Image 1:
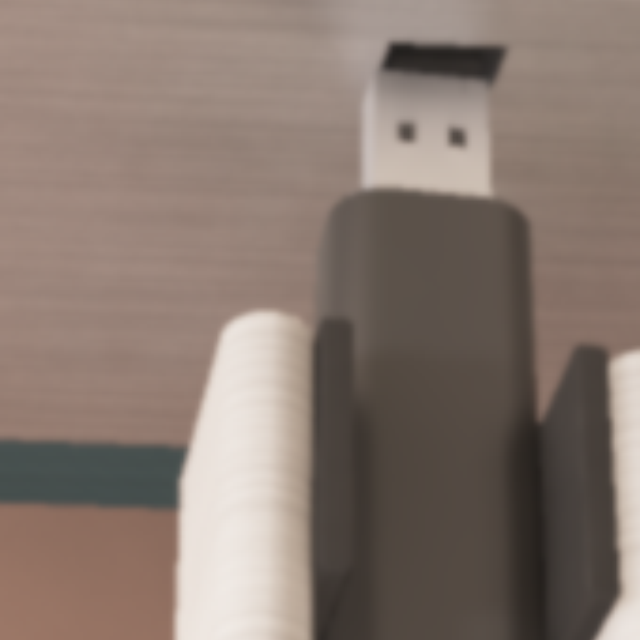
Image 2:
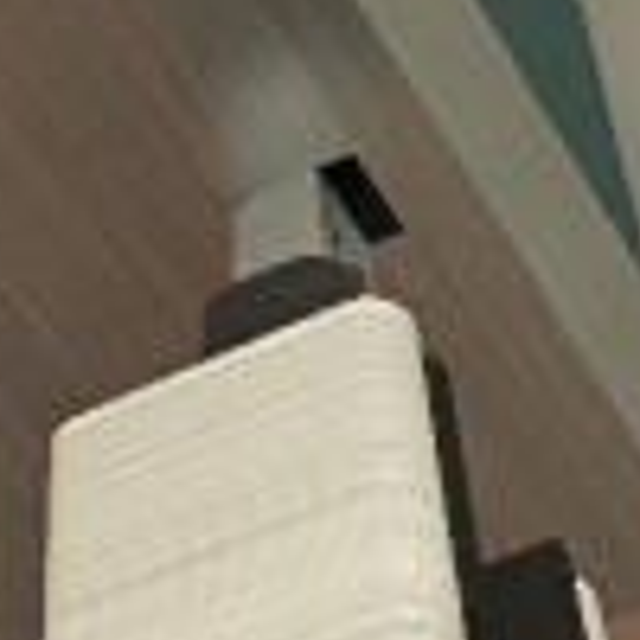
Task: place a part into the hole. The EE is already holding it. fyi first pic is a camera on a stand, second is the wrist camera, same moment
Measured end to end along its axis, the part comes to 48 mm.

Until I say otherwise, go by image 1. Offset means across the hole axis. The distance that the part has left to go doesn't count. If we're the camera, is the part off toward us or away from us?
away from us

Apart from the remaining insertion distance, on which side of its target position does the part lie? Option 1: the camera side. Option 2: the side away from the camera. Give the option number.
2

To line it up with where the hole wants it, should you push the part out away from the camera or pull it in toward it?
Pull in

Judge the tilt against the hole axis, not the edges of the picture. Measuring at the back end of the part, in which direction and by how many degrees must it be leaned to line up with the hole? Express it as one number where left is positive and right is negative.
-4°

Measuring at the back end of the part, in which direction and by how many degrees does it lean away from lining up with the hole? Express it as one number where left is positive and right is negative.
+4°

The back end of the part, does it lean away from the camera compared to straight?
No

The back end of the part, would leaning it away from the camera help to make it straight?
Yes

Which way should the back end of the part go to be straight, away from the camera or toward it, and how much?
Away from the camera, 4 degrees.

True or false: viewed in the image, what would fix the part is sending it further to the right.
True
